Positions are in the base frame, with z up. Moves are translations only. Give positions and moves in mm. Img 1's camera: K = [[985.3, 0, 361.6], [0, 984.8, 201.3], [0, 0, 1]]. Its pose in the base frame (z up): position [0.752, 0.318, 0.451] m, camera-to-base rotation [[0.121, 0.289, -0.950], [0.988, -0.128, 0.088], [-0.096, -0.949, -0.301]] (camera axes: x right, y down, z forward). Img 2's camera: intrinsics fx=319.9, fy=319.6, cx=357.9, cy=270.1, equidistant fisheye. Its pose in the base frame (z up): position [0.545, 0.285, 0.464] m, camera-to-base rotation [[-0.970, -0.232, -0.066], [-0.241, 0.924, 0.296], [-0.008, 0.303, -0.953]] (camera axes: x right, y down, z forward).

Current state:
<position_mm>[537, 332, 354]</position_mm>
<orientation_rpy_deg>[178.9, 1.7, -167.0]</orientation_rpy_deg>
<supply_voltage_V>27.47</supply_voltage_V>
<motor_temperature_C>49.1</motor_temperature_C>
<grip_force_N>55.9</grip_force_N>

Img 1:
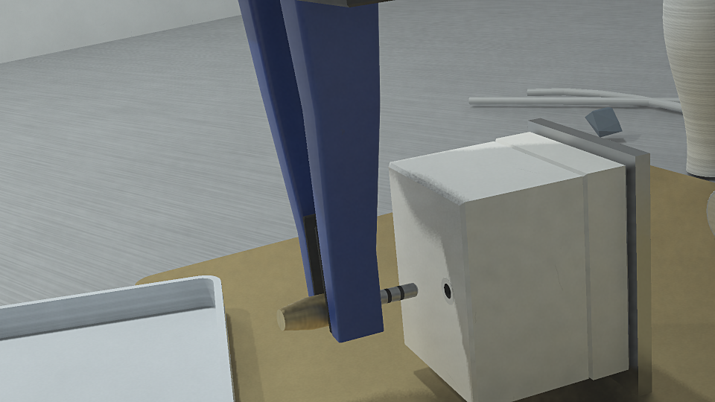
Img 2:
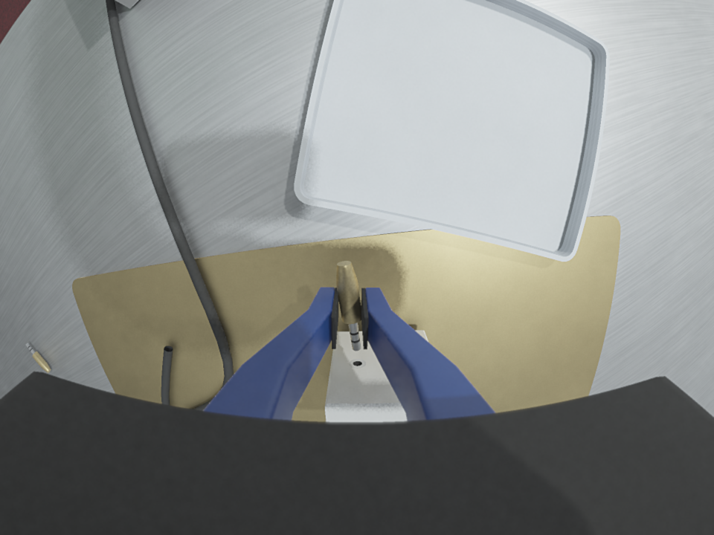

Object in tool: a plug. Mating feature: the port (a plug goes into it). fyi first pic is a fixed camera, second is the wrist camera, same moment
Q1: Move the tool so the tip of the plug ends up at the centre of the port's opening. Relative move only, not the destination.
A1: [-2, 8, -3]

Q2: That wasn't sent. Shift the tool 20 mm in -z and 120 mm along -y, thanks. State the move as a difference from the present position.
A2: [0, -120, -20]
